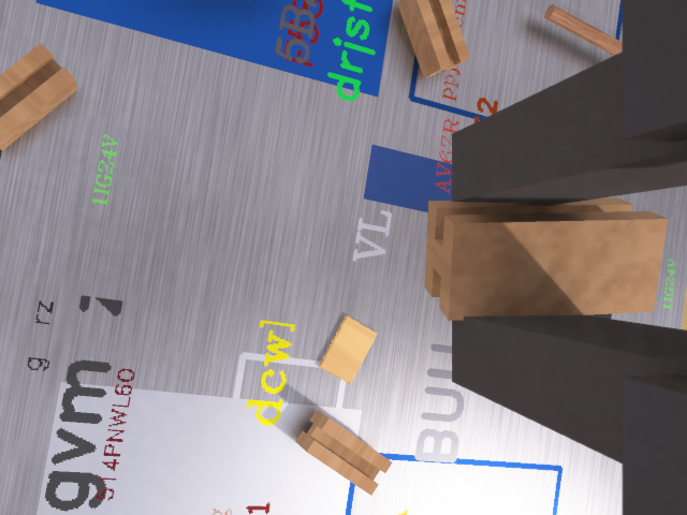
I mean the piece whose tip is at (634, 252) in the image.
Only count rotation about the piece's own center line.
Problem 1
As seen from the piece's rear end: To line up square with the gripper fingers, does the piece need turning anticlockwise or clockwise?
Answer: Anticlockwise
